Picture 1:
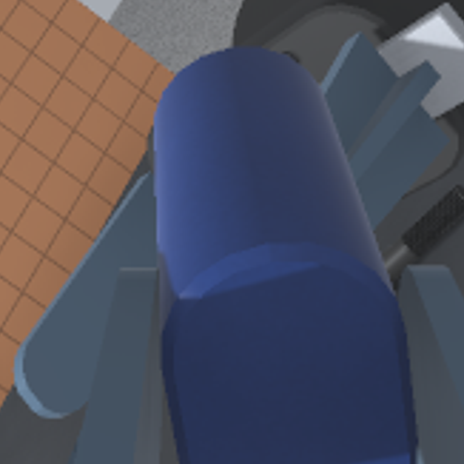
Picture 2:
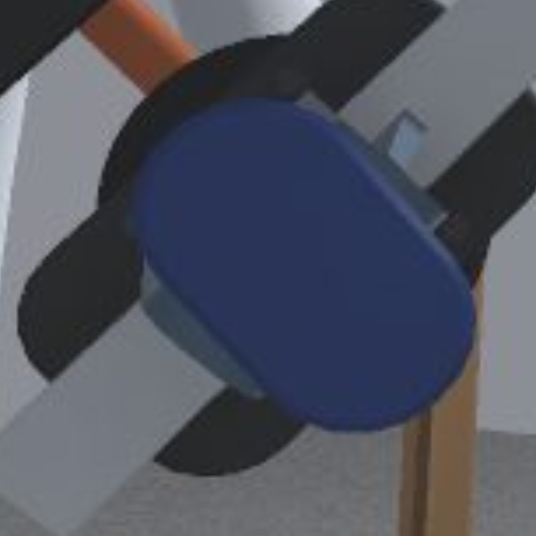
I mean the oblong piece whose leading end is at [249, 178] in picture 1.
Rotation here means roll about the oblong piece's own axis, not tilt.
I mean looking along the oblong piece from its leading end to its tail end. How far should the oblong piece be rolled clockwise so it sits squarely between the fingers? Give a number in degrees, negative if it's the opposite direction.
-7.3

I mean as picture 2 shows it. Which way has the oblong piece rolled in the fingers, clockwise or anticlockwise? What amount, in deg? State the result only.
Clockwise, 7.3 deg
